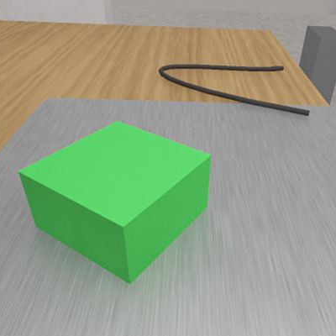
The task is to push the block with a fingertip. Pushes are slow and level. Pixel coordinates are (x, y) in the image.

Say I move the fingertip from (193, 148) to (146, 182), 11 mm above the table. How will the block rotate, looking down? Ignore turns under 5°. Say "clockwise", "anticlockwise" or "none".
none
